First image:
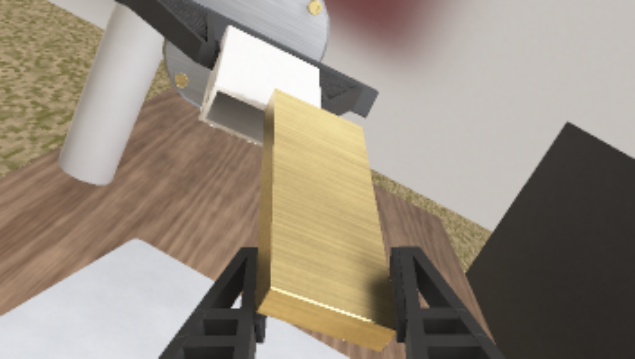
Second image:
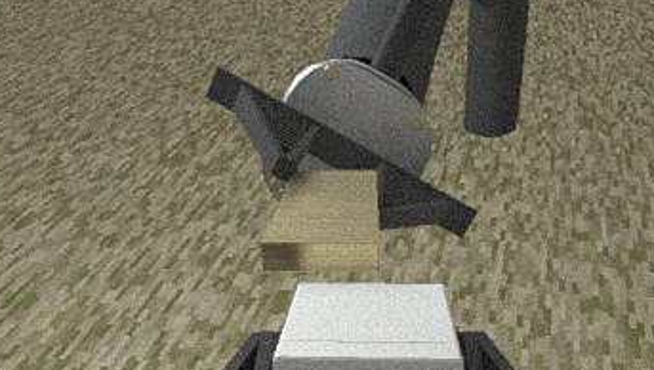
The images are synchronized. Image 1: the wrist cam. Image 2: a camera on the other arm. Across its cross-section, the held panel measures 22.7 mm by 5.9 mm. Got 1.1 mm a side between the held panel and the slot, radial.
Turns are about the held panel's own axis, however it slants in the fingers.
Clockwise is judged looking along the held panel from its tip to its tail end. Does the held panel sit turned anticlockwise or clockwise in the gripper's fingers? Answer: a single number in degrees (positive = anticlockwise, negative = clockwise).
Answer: 28.1
